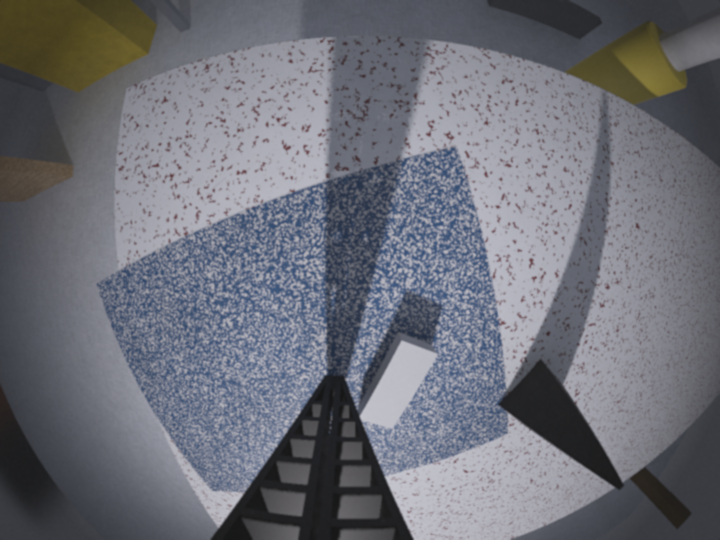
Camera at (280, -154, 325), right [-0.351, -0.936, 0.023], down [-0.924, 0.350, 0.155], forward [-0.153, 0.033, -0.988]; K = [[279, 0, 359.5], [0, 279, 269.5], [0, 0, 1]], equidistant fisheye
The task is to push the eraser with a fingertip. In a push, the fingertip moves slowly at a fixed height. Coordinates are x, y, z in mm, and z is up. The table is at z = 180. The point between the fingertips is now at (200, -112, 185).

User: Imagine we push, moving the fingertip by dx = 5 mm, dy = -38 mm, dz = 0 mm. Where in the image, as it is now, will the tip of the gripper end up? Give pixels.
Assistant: (394, 358)

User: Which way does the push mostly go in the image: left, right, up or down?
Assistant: right

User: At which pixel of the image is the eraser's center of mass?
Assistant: (395, 383)

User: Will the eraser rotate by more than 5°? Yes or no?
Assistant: Yes
